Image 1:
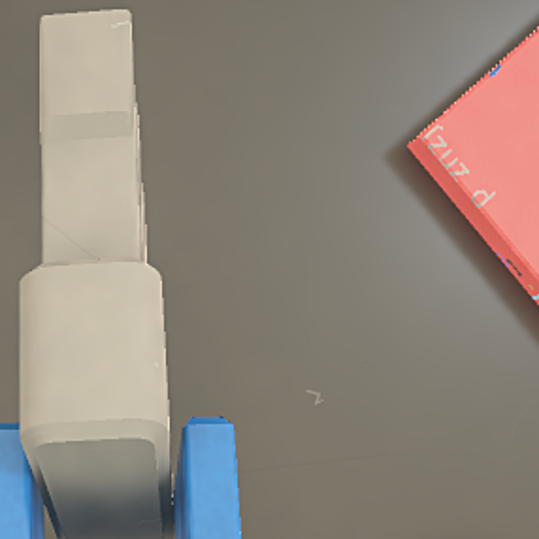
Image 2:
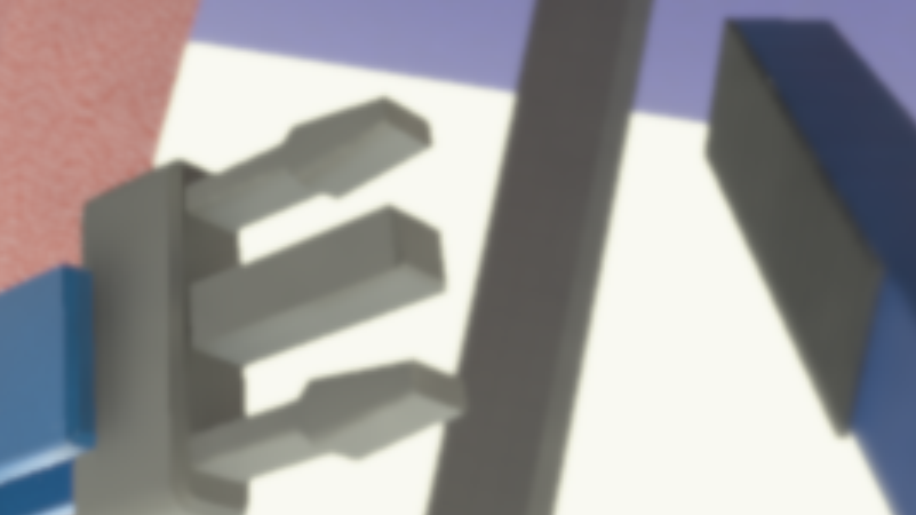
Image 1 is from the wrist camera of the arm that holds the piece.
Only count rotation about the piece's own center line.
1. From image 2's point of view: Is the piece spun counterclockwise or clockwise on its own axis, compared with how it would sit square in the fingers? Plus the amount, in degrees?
clockwise, 4°

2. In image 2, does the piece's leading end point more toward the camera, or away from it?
toward

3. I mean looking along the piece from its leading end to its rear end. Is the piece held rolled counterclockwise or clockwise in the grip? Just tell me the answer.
clockwise

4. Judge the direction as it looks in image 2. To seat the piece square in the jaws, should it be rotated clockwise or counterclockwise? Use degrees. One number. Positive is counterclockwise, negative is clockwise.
4
